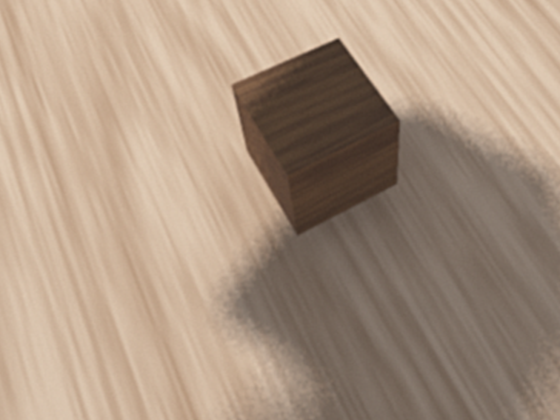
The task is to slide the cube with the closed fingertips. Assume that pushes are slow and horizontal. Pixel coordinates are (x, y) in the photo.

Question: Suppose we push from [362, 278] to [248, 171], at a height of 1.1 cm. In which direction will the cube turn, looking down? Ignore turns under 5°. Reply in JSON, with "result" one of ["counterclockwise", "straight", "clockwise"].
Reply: {"result": "clockwise"}
